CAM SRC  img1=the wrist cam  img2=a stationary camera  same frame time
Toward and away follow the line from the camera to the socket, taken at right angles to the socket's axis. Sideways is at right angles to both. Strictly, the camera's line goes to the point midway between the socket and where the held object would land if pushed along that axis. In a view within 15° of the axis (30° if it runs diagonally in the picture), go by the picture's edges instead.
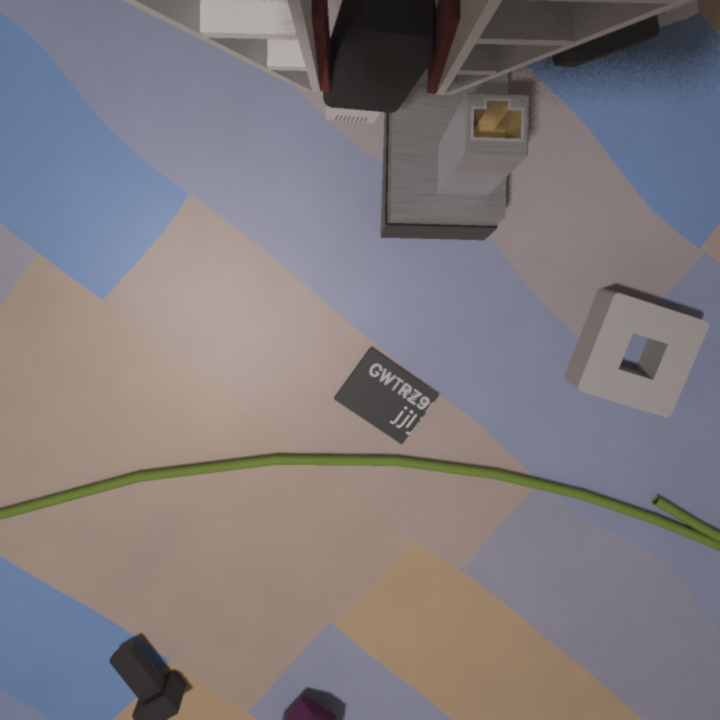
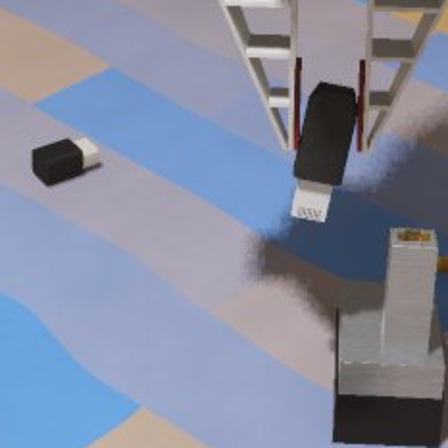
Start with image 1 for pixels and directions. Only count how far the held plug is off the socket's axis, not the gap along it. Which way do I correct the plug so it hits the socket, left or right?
right

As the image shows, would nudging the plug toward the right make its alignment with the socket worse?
No

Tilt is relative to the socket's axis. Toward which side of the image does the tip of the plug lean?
Left

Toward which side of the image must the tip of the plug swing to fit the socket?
Right

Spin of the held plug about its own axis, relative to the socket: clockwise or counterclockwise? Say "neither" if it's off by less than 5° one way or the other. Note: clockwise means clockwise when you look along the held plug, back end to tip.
neither

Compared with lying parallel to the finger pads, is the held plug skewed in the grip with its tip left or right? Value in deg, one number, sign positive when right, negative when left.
-10
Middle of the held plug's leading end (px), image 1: [349, 108]
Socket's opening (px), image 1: [497, 123]
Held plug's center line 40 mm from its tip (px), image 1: [388, 28]
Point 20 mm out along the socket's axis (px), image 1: [520, 92]
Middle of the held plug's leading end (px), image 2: [308, 215]
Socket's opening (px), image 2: [414, 237]
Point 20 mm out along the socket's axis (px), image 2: [419, 184]
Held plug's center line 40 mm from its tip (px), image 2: [332, 109]
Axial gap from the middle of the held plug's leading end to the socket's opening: 5.6 mm
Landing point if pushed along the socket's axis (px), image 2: [306, 230]
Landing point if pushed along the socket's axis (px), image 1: [348, 116]

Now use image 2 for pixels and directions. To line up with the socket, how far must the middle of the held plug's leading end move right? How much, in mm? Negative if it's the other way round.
37.3
